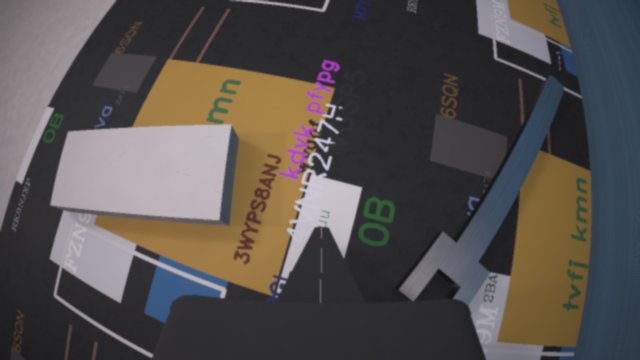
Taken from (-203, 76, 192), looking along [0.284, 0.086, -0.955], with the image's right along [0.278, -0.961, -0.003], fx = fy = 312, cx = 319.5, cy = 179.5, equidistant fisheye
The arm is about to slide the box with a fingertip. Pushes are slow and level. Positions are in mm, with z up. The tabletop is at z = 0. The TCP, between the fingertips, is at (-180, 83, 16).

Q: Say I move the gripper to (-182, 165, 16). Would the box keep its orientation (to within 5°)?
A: Yes
